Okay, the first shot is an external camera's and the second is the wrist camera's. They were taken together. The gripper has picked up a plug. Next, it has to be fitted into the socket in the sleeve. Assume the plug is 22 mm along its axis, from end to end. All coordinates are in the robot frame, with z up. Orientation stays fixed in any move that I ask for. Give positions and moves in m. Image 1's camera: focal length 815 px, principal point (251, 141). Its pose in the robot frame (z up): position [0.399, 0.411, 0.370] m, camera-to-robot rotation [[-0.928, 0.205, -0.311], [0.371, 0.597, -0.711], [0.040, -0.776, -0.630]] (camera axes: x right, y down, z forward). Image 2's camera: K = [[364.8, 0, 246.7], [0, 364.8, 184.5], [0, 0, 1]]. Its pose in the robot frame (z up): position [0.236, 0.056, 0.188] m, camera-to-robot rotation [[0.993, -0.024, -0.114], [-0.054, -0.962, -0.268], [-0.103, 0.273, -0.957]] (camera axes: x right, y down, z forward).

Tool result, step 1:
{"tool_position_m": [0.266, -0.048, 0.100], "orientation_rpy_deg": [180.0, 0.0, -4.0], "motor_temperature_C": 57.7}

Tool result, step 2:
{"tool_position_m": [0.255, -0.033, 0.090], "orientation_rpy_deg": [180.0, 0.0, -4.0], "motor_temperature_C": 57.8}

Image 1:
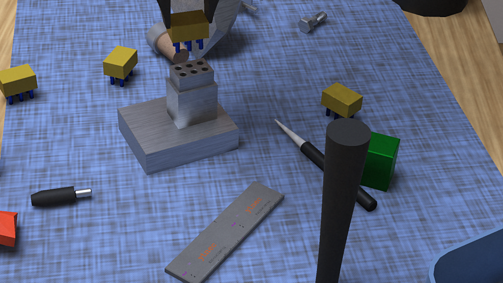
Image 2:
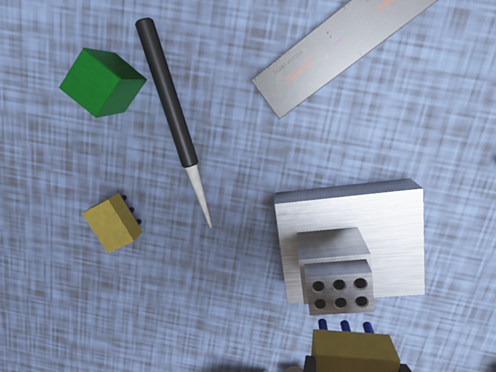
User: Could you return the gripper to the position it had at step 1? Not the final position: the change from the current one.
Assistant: [0.011, -0.015, 0.010]
